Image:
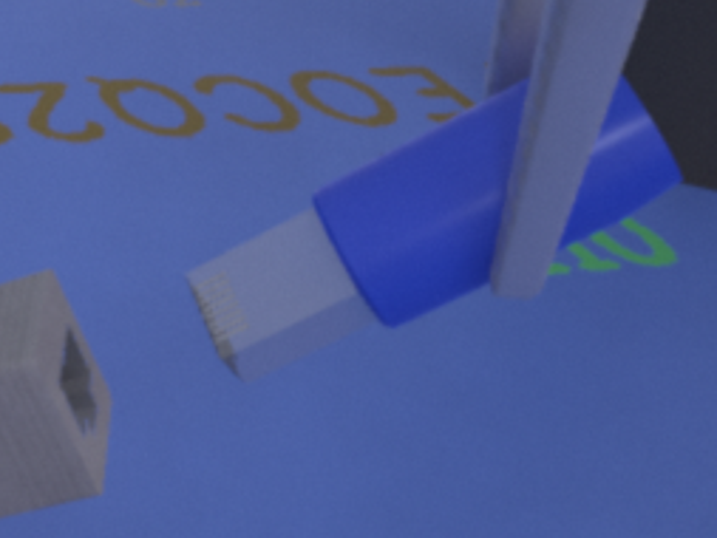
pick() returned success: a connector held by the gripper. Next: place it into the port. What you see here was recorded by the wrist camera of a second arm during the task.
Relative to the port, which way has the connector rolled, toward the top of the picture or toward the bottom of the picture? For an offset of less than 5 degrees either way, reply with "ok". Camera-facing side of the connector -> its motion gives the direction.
down
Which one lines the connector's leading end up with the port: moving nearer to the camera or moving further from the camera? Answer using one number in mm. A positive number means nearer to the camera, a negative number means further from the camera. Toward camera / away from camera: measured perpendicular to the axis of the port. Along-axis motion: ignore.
1
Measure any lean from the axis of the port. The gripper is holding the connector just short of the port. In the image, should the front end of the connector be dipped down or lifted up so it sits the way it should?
up
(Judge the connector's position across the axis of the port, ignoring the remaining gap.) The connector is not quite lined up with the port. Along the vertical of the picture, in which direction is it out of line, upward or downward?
Upward
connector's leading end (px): (213, 329)
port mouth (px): (75, 379)
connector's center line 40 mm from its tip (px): (599, 136)
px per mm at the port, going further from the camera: 2.4
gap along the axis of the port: 15 mm
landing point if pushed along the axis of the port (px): (74, 367)
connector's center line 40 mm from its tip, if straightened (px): (636, 214)
